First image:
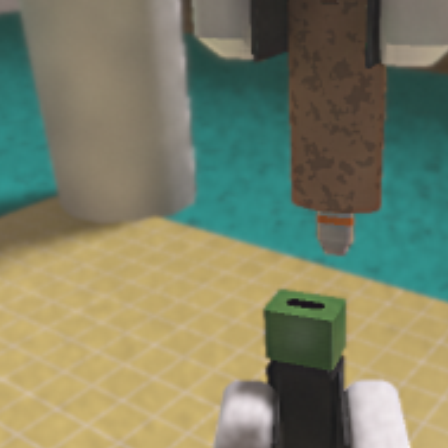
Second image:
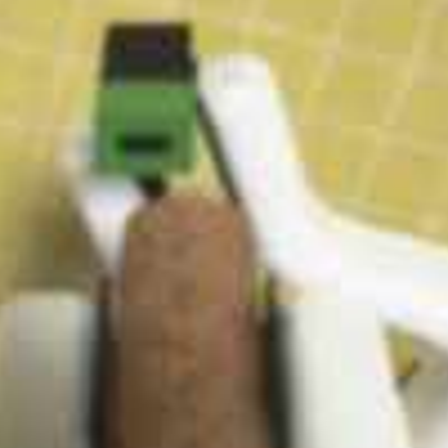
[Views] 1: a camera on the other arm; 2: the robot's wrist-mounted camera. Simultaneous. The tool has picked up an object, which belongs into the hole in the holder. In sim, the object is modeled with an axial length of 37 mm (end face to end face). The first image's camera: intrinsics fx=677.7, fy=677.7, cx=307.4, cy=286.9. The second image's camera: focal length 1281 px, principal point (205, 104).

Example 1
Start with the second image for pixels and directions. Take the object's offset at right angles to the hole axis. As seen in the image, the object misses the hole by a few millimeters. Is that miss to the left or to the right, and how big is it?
To the right, 4 mm
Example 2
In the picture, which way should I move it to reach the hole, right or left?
left
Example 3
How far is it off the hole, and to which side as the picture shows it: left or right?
4 mm to the right
